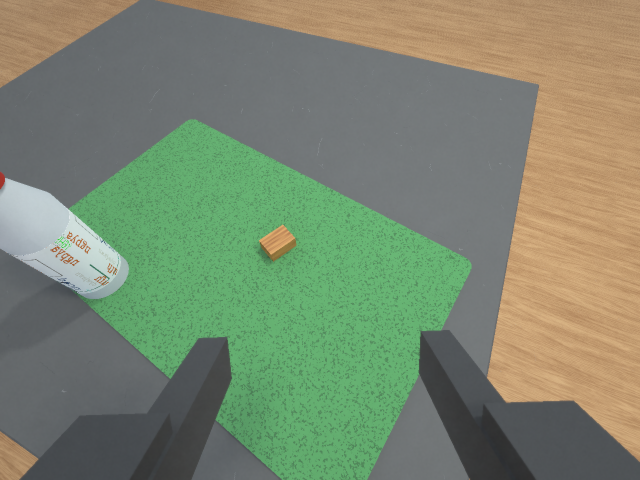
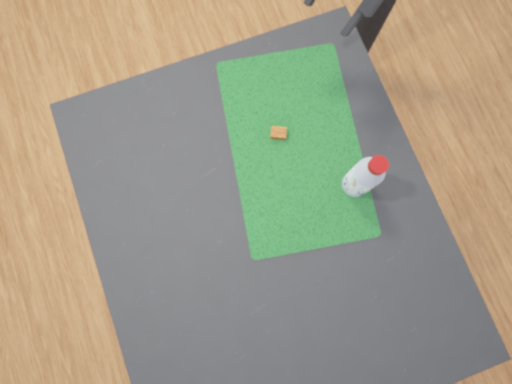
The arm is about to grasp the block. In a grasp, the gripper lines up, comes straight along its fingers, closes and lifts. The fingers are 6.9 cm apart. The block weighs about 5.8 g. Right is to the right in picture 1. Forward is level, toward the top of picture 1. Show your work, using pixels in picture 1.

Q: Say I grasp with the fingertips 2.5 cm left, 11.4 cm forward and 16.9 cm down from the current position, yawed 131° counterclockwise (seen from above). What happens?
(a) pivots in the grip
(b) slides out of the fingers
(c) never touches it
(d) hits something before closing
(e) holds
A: Open fingertips: (278, 251) and (323, 296)
Their height above the table: -0.1 cm
Way in: a finger hits the block at (285, 227).
Answer: d
